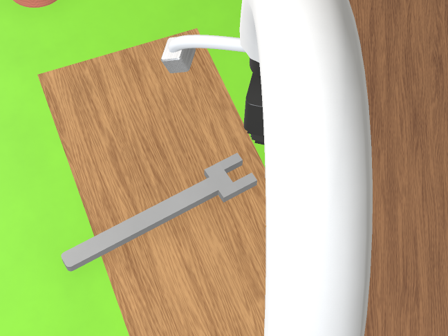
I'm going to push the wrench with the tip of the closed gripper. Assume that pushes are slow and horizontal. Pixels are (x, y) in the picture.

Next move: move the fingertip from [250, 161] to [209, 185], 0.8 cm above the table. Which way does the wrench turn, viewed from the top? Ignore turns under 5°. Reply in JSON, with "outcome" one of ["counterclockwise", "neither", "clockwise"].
{"outcome": "neither"}
